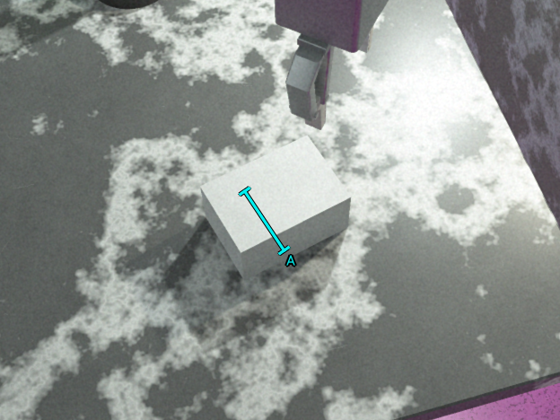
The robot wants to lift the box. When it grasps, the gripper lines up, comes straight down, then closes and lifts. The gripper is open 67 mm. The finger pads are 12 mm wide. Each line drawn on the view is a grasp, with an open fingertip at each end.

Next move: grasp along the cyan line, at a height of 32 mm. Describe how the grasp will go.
A finger hits the box on the way in.
